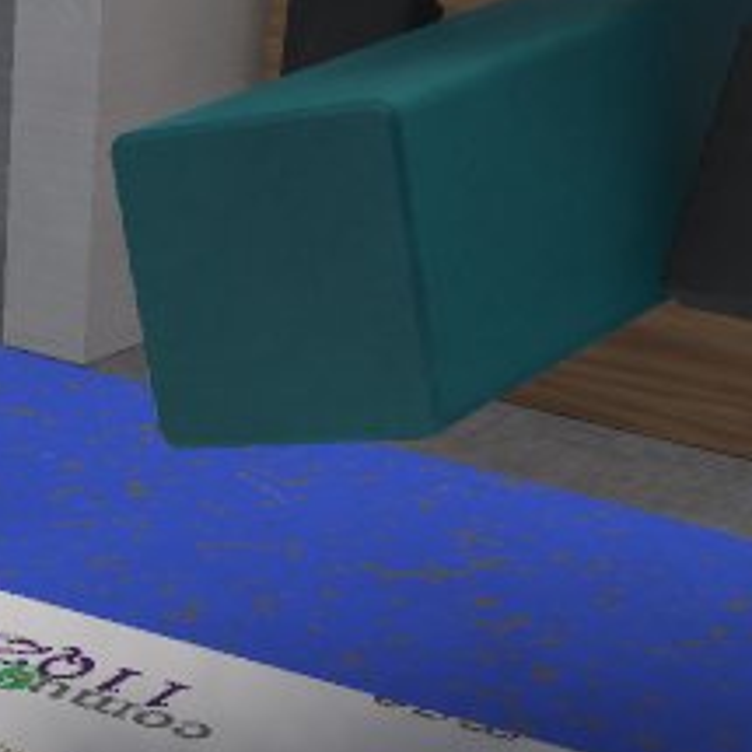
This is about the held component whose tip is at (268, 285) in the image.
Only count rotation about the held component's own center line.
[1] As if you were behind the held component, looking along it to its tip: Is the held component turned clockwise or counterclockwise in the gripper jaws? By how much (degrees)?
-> 15° clockwise
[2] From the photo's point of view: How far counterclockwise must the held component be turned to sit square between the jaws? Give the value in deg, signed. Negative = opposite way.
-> -15
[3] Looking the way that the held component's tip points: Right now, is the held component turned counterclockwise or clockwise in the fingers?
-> Clockwise
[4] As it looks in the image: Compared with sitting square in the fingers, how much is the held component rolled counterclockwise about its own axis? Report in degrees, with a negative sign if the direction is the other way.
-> 15
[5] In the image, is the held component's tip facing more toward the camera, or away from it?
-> Toward
